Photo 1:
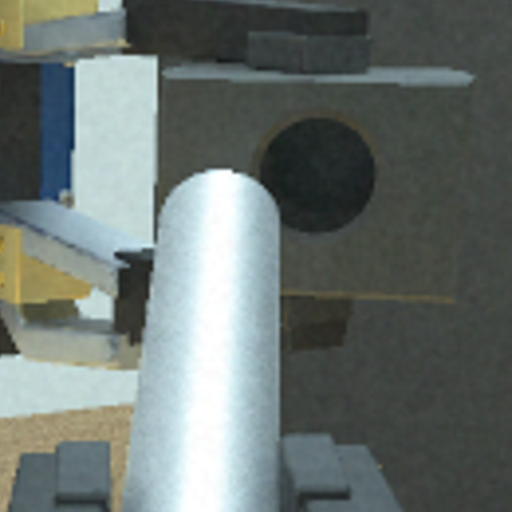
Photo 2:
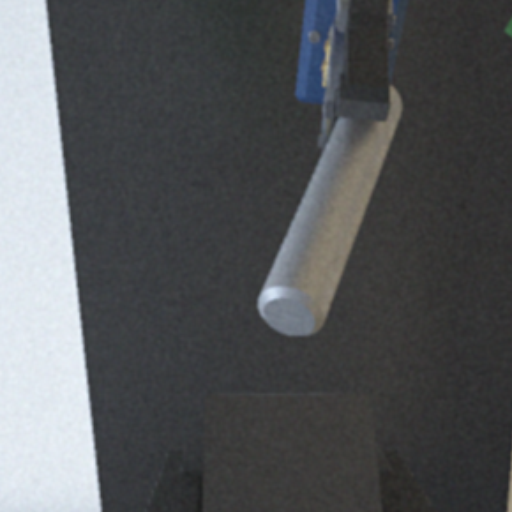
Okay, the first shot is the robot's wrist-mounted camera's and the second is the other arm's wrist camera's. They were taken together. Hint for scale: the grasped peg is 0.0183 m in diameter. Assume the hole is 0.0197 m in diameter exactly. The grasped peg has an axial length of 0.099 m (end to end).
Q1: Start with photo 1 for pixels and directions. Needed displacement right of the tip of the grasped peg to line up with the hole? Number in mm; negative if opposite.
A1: 13
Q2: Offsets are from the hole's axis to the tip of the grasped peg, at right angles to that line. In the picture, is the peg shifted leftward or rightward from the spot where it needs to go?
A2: It's shifted leftward.
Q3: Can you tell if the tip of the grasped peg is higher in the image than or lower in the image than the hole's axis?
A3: lower
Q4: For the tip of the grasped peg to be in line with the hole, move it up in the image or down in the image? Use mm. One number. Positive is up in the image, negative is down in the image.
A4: 4
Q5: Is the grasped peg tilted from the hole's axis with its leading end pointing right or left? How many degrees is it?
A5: left, 4°
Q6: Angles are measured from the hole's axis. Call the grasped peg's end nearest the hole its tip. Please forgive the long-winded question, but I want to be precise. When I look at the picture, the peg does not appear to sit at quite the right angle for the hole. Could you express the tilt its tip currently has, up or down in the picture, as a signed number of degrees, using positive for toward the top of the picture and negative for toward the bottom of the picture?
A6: +19°
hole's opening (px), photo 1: (316, 177)
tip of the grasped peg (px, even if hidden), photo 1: (219, 220)
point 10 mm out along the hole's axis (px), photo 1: (314, 183)
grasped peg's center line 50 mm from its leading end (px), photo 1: (207, 398)
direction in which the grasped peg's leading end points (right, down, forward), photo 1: [0.10, -0.59, 0.80]
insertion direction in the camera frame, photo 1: [0.18, -0.28, 0.94]
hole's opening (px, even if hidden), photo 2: (274, 443)
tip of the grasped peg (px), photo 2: (288, 317)
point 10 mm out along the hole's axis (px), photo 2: (273, 409)
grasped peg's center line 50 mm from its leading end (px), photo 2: (337, 196)
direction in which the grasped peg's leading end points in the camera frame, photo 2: [-0.33, 0.81, -0.50]
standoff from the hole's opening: 30 mm
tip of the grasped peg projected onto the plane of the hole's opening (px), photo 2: (293, 419)
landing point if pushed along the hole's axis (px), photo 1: (236, 198)
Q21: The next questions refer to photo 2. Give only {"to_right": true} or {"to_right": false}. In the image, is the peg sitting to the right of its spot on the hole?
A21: {"to_right": true}
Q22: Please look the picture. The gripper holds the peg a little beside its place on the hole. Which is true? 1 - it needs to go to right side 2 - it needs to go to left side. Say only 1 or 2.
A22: 2
